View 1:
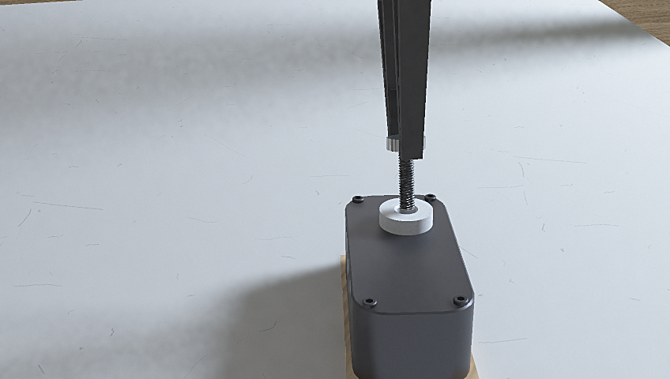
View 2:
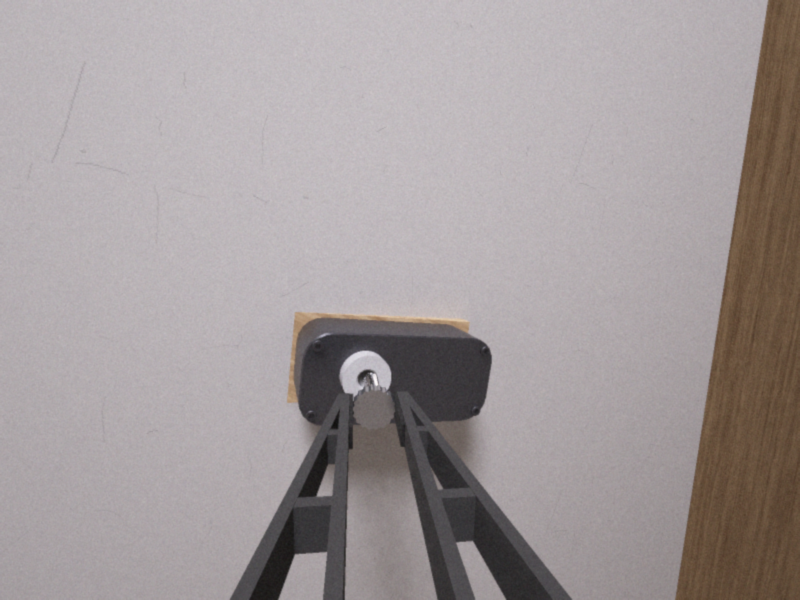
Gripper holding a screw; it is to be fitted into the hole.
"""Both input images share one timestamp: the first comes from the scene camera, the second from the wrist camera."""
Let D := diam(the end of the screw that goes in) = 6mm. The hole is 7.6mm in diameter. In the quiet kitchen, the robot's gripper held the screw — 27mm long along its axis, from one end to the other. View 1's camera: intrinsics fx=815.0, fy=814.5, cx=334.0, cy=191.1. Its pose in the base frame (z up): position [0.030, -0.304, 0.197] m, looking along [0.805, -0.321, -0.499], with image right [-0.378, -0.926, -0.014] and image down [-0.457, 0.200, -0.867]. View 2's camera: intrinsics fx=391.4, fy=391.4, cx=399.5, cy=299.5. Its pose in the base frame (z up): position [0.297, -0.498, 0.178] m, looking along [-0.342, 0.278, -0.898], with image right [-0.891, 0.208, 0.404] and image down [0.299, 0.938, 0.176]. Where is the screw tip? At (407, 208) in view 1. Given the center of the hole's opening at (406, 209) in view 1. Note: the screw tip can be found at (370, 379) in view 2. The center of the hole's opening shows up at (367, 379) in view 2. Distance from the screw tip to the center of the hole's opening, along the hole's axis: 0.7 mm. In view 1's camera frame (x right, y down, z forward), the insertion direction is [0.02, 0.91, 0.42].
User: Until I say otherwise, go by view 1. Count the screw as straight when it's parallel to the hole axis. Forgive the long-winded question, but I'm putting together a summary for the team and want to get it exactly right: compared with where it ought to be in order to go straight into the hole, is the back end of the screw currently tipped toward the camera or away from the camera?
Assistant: Away
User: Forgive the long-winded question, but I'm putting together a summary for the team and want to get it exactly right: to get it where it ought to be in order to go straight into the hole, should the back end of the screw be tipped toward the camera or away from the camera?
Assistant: Toward
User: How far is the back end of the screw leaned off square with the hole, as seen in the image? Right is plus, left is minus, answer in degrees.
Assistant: -2°
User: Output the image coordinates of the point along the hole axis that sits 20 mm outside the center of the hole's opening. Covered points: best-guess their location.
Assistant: (407, 160)
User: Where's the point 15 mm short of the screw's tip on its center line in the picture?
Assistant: (406, 169)
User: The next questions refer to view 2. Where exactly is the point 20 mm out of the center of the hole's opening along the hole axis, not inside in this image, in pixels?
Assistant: (381, 399)
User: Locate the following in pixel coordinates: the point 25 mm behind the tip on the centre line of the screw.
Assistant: (373, 406)
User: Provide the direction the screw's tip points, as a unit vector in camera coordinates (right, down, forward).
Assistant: [-0.11, -0.17, 0.98]
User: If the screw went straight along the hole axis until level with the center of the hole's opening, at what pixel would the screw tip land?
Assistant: (370, 379)
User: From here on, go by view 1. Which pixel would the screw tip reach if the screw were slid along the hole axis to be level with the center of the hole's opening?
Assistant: (407, 210)
